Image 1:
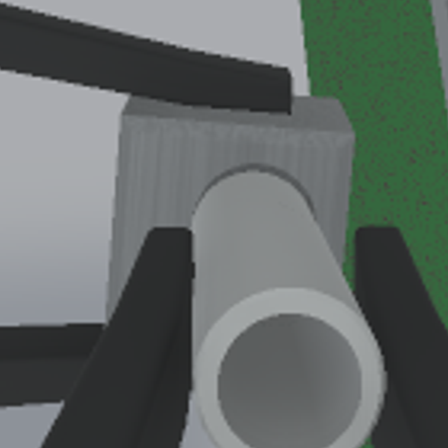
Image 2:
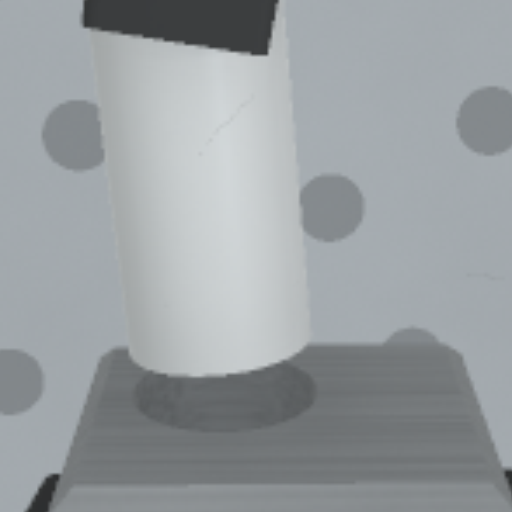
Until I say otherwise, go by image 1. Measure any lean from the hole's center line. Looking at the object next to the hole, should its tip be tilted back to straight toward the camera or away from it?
Its tip should be tilted back toward the camera.

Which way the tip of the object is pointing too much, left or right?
It points too much to the left.

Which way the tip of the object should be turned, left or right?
It should be turned to the right.

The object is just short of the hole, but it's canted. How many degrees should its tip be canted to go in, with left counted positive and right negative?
-2.6°
